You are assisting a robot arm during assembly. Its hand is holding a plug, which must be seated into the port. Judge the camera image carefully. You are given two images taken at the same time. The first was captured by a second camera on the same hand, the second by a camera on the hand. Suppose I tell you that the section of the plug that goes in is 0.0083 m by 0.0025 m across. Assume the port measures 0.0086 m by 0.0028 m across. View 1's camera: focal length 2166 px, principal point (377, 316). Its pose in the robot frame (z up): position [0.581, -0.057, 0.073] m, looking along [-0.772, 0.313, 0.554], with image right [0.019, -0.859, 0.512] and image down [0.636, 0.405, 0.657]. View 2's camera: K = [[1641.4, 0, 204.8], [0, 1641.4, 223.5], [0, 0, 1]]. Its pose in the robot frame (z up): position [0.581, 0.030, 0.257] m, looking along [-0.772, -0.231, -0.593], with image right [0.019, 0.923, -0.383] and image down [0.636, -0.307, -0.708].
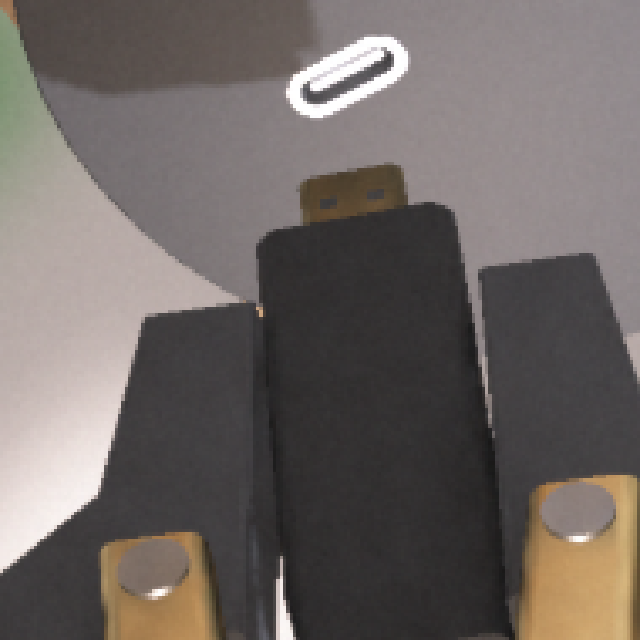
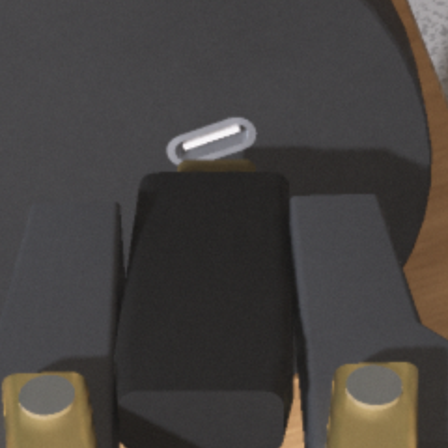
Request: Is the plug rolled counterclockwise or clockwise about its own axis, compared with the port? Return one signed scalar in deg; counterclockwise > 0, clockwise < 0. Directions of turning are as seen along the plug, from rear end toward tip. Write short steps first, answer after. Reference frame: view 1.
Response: Across its tip, its midline runs from (299, 188) to (402, 170)
Matched to the port, that would run from (306, 200) to (396, 157)
So it's rolled about 21° clockwise
So: -21
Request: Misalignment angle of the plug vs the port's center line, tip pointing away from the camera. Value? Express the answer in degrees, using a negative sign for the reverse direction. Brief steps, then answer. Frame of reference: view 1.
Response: If it were straight, the plug would be seen about 36° from end-on
It's seen about 46° from end-on
Its rear end leans 46 - 36 = 10° farther from the camera, so its tip points closer to the camera
So: -10
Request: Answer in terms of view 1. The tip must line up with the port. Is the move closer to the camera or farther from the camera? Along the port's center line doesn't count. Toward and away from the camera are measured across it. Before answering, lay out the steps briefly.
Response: View 1: tip at (350, 179), port at (347, 76)
View 2: tip at (216, 168), port at (211, 142)
Let g be the gap along the axis, d the offset away from view 1's camera, and s the offset to the right in view 1
s ≈ 0.2 mm
In view 1 it looks 8.0 mm out along the axis: 0.55 g + 0.84 d = 8.0
In view 2 it looks 2.8 mm out along the axis: 0.6 g - 0.79 d - 0.14 s = 2.8
Solving: g = 9.3 mm, d = 3.5 mm
So: closer
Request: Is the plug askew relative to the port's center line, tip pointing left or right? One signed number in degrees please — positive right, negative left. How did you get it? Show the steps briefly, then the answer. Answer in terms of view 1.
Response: Tip at (350, 179)
30 mm back along its center line: (388, 488)
If it were straight, that would be at (355, 440)
The difference has a component of 33.3 px right
At about 14.67 px/mm, that's 33.3 / 14.67 = 2.3 mm
Its rear end leans asin(2.3 / 30) = 4° that way, so its tip points left
So: -4
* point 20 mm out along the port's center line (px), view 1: (349, 226)
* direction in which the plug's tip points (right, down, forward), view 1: [-0.09, -0.75, 0.65]
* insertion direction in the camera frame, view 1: [-0.02, -0.64, 0.77]
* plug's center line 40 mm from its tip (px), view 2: (203, 388)
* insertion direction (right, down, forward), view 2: [-0.02, -0.64, 0.77]
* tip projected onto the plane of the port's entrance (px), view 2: (214, 117)
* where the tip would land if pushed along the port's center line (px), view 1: (349, 112)
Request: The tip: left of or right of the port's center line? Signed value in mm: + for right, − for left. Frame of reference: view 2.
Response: +0.4
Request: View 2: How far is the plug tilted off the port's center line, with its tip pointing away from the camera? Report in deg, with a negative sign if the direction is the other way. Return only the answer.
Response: +10
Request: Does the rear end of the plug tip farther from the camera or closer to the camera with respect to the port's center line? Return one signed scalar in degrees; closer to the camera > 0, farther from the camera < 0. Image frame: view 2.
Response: +10
